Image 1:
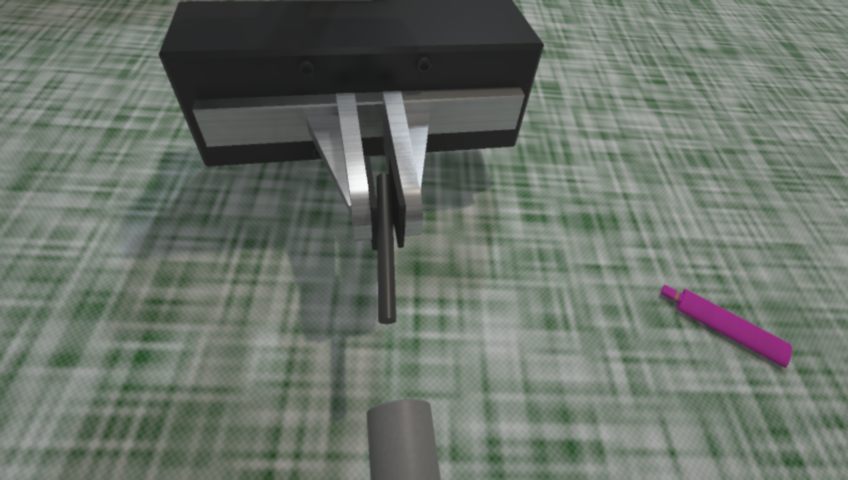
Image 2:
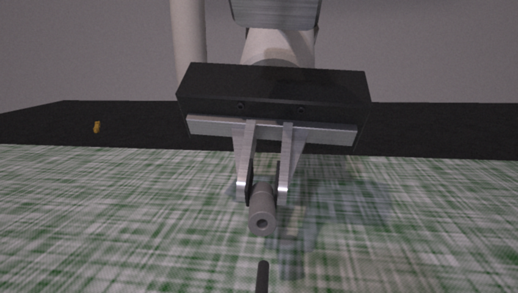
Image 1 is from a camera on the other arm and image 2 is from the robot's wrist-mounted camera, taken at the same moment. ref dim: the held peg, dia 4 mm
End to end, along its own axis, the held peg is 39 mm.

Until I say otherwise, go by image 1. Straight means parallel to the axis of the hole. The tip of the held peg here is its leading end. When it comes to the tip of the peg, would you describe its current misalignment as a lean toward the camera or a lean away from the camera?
Away
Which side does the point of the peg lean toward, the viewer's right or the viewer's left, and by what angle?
The viewer's left, 4°
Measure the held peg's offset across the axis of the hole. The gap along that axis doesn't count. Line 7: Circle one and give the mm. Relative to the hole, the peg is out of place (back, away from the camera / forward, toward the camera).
Back, away from the camera, 4 mm
